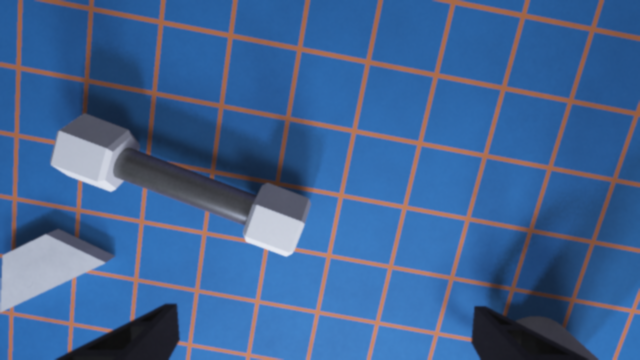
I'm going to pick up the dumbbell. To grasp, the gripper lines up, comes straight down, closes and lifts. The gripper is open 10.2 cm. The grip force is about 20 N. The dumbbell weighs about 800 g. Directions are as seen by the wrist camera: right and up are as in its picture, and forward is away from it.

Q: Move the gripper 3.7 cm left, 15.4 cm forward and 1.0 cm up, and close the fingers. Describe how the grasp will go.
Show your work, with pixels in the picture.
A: Open fingertips: (209, 230) and (340, 231)
Their height above the table: 1.2 cm
Way in: clear.
The fingers overlap it by 3.0 cm from their tips.
Width at the pads: 4.4 cm
Once gripped, the pads press on it about 10° from head-on.
Weight: about 800 g
Center of mass: (188, 187), 7.2 cm horizontally from the middle of where it's gripped
That's more twist than the pads can resist.
Answer: It swings in the fingers, since they grip too far from its center of mass.

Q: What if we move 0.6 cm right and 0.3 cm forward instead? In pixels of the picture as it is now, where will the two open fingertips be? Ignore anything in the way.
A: (200, 318) and (486, 320)

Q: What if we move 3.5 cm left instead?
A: (79, 321) and (372, 324)
